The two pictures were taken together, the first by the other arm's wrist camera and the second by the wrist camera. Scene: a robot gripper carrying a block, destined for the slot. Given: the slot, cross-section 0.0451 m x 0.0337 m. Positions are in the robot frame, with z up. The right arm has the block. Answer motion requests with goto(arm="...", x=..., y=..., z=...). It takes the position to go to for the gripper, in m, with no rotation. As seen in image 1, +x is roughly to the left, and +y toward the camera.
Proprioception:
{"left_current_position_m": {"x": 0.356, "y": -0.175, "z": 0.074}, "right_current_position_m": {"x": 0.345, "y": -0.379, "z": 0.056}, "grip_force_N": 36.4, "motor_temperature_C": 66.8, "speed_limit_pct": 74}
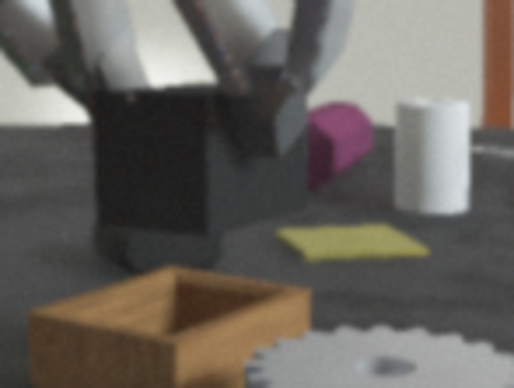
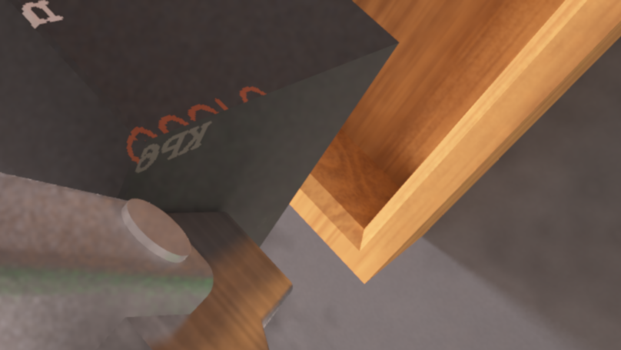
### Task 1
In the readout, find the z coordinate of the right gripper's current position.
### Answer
0.056 m
